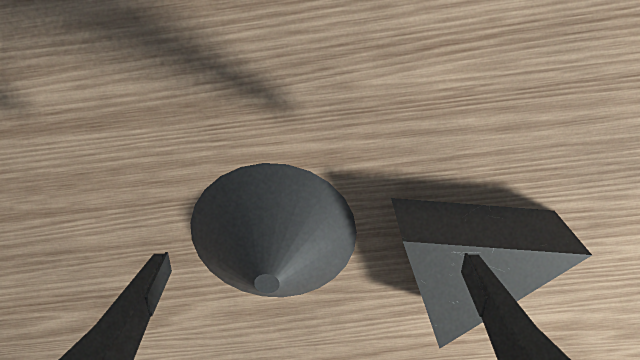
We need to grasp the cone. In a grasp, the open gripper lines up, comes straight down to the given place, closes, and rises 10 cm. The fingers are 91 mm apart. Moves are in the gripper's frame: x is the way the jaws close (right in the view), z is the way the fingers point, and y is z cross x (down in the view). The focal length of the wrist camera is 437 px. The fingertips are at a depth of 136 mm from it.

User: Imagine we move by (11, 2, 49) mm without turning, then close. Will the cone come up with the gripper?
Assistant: No.

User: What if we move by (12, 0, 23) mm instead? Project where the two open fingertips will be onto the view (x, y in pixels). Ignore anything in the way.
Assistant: (224, 218) and (478, 219)

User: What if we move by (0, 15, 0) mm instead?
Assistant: (177, 296) and (455, 297)

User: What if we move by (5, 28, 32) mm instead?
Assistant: (217, 264) and (441, 265)

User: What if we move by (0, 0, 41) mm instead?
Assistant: (201, 192) and (432, 193)
